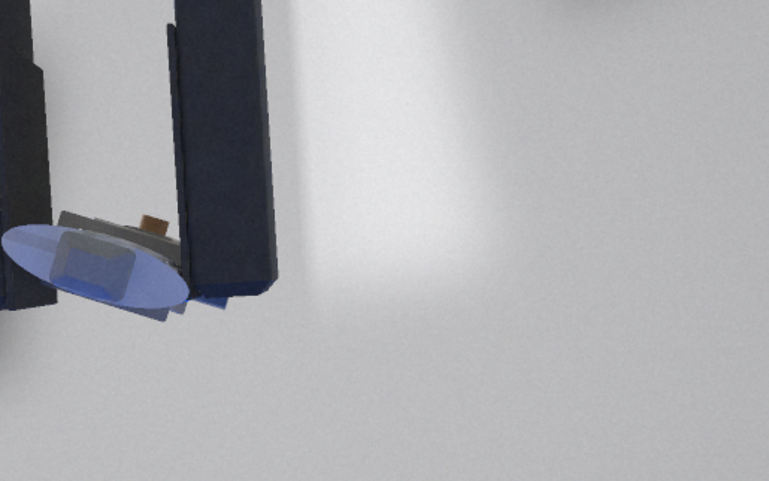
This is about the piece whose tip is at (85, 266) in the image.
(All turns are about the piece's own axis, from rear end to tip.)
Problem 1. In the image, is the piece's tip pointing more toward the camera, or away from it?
toward
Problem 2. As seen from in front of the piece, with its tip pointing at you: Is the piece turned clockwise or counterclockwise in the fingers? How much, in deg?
clockwise, 20.5°
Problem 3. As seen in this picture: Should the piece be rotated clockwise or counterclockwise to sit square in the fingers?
counterclockwise
